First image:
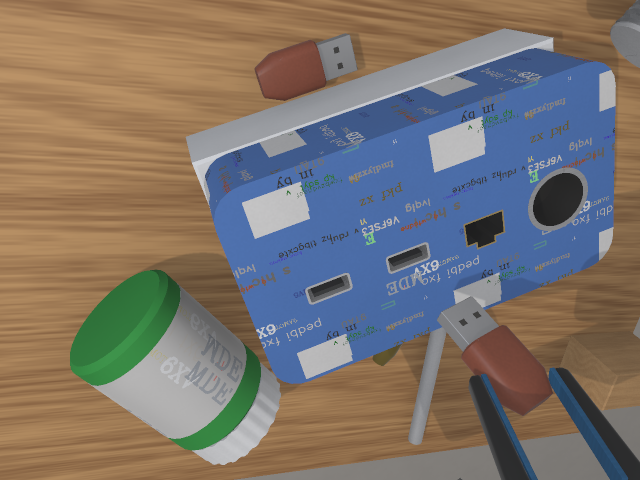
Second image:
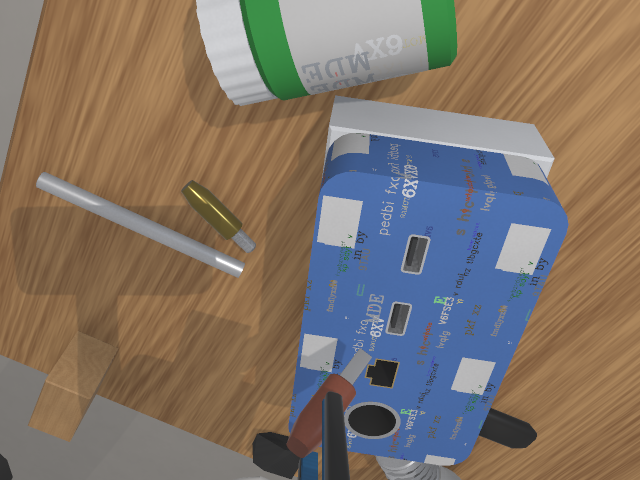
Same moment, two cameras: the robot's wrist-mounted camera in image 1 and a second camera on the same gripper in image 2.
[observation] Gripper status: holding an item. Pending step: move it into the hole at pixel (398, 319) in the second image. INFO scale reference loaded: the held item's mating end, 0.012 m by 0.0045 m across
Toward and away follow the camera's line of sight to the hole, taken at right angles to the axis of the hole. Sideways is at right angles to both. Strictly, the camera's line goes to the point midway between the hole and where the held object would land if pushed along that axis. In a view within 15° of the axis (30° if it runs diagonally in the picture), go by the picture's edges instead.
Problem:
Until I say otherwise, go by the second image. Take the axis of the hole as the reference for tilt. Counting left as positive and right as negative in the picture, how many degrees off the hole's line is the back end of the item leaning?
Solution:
29°
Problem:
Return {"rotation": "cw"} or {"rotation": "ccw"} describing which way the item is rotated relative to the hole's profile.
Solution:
{"rotation": "cw"}
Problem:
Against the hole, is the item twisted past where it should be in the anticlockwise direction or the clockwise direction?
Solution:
clockwise
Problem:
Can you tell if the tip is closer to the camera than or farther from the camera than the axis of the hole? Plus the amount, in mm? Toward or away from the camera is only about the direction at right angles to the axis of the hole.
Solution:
Farther, 3.4 mm
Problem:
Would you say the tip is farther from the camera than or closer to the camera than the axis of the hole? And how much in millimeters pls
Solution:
Farther, 3.4 mm
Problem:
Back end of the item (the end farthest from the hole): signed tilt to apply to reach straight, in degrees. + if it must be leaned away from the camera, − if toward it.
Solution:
-7°
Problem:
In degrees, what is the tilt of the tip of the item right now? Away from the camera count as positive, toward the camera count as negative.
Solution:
-7°
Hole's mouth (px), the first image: (408, 258)
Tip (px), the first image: (454, 307)
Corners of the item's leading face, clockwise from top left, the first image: (440, 311), (472, 295), (466, 304), (436, 320)
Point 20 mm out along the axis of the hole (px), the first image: (439, 292)
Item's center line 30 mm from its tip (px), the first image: (529, 395)
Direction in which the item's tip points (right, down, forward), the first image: [-0.53, -0.69, 0.50]
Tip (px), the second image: (360, 360)
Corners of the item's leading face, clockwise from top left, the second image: (360, 347), (372, 356), (360, 373), (349, 364)
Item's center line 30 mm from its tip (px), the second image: (303, 438)
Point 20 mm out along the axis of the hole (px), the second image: (400, 365)
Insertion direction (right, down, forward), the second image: [0.09, -0.55, 0.83]
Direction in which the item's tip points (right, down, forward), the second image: [0.55, -0.57, 0.61]
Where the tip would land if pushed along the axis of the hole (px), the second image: (362, 326)
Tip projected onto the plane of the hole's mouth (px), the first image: (430, 280)
